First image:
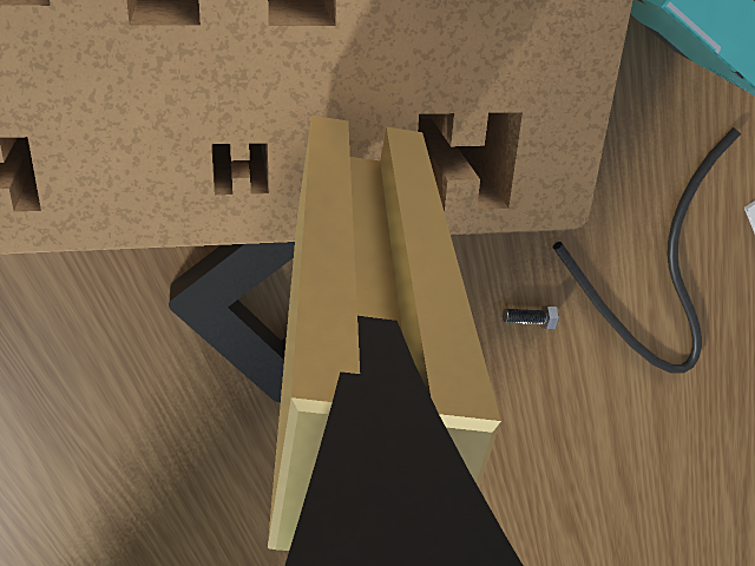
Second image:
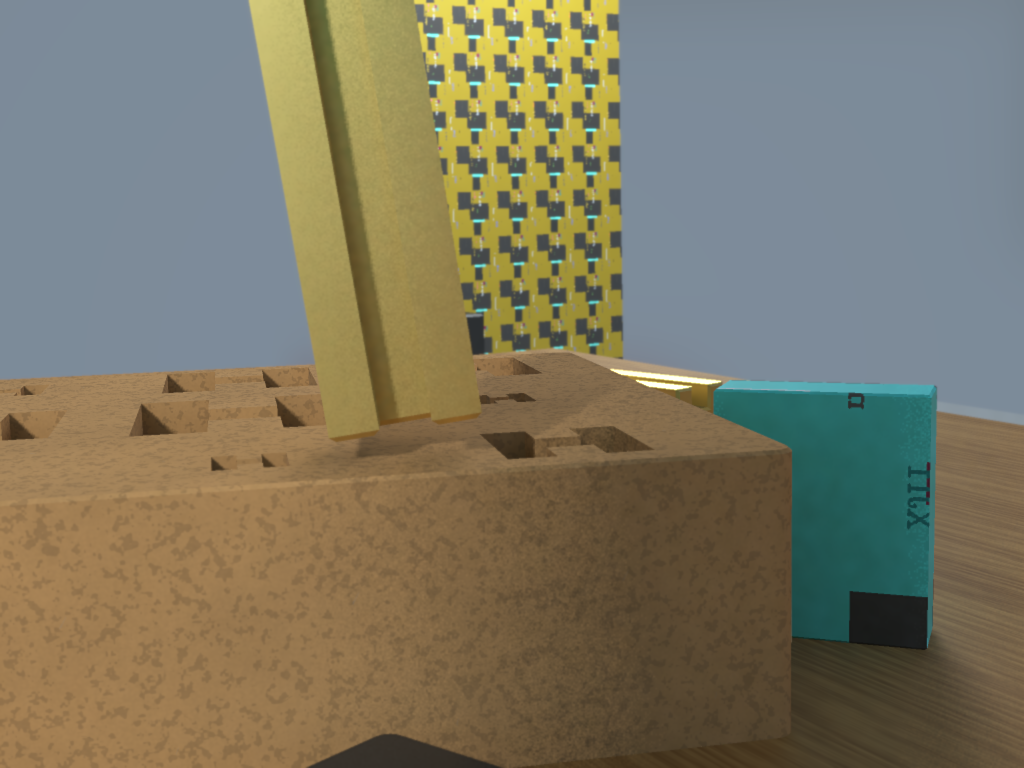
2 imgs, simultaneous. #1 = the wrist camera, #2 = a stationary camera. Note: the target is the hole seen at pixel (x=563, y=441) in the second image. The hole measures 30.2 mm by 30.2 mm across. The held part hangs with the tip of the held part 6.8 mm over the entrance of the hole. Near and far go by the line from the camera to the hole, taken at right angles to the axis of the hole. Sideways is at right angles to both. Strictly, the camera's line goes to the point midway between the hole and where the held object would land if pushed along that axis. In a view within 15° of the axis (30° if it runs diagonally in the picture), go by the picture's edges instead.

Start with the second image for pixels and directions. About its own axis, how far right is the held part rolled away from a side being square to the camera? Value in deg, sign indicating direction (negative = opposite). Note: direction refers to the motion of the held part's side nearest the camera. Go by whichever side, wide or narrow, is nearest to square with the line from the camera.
-1

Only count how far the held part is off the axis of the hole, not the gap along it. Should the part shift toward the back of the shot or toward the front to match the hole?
Toward the back

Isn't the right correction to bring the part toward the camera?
No

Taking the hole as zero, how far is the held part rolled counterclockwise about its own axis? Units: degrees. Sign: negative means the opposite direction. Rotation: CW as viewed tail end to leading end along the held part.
-7

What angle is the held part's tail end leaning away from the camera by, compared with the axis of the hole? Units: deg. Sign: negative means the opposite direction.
-1

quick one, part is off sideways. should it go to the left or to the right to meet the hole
to the right

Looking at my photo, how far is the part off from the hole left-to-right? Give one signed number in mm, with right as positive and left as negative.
-32.3 mm

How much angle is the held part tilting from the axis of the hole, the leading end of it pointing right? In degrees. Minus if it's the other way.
8

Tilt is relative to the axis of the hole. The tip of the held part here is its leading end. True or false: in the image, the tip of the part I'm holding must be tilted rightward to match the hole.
False
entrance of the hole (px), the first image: (465, 163)
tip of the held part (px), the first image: (358, 173)
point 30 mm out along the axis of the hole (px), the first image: (497, 208)
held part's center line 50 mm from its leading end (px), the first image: (363, 261)
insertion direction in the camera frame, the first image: [-0.17, -0.51, 0.84]
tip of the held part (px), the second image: (406, 418)
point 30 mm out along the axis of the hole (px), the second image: (561, 298)
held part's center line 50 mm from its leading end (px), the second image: (363, 172)
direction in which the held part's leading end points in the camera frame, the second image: [0.16, 0.98, 0.16]
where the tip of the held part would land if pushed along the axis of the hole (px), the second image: (407, 450)
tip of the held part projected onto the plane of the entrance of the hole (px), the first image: (354, 164)

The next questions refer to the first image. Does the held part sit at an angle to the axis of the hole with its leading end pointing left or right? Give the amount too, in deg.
right, 6 degrees

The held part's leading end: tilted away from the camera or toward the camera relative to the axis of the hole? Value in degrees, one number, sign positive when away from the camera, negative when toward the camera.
4

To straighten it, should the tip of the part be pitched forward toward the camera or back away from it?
The tip should be pitched forward toward the camera.
